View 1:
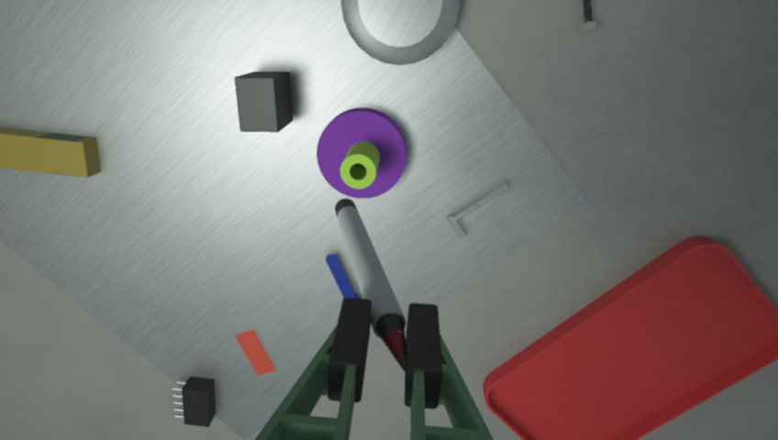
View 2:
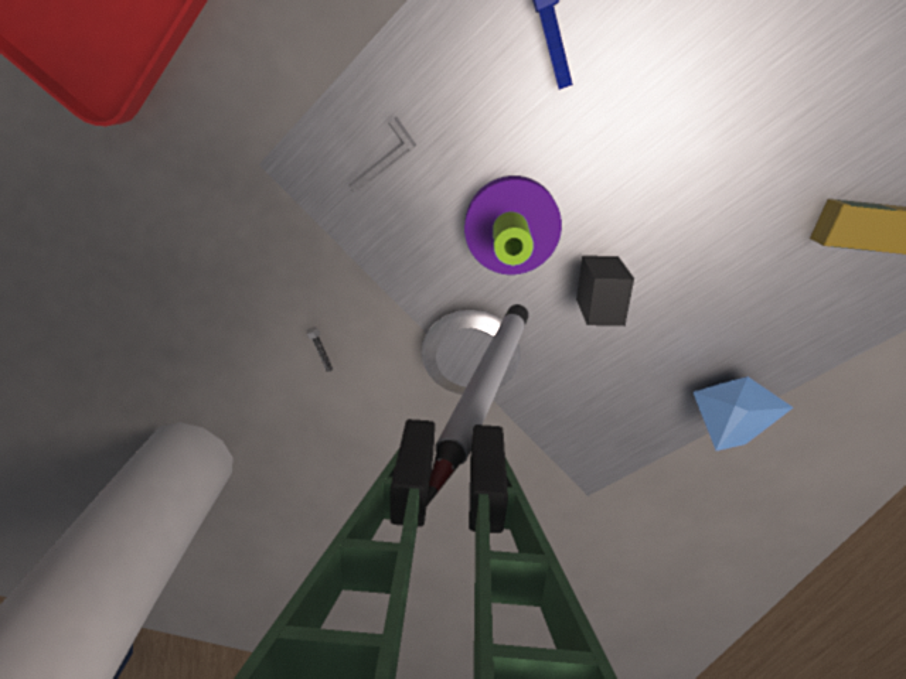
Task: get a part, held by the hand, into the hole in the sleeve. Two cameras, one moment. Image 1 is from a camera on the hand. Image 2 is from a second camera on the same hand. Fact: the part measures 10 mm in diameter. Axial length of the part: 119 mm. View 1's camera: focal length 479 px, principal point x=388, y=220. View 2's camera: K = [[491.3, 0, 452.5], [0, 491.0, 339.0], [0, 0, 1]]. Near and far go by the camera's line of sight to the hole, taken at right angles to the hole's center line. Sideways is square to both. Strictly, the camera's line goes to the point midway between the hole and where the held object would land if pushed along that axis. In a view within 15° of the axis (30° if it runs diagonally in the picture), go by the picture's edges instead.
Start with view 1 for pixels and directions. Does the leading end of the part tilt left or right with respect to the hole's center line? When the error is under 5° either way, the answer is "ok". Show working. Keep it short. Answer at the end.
Leading end at x=345, y=207
50 mm back along its center line: x=362, y=253
If it were straight, that would be at x=327, y=253
The difference has a component of 32.3 px right
At about 2.61 px/mm, that's 32.3 / 2.61 = 12.4 mm
Its tail end leans asin(12.4 / 50) = 14° that way, so its leading end points left
Answer: left
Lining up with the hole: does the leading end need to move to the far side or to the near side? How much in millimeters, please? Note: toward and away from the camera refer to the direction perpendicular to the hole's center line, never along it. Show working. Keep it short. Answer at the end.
View 1: leading end at x=345, y=207, hole at x=358, y=171
View 2: leading end at x=518, y=313, hole at x=513, y=246
Let g be the gap along the axis, d the offset away from view 1's camera, and s the offset to the right in view 1
s ≈ 0.1 mm
In view 1 it looks 18.1 mm out along the axis: 0.3 g + 0.95 d = 18.1
In view 2 it looks 29.8 mm out along the axis: 0.32 g - 0.79 d - 0.53 s = 29.8
Solving: g = 78.9 mm, d = -5.8 mm
Answer: 5.8 mm to the far side
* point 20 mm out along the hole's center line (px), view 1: x=354, y=181
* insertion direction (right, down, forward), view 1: [0.05, -0.37, 0.93]
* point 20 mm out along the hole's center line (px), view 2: x=515, y=258
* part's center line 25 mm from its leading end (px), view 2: x=506, y=338
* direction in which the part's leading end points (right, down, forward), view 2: [0.31, -0.45, 0.84]
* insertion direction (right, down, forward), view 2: [0.05, -0.48, 0.87]
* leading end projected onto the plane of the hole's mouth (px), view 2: x=509, y=255
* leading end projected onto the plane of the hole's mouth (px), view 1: x=361, y=163
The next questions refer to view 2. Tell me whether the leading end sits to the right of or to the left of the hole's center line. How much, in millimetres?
3.2 mm left
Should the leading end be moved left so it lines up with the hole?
no
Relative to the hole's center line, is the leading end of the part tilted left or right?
right
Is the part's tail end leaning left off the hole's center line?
yes
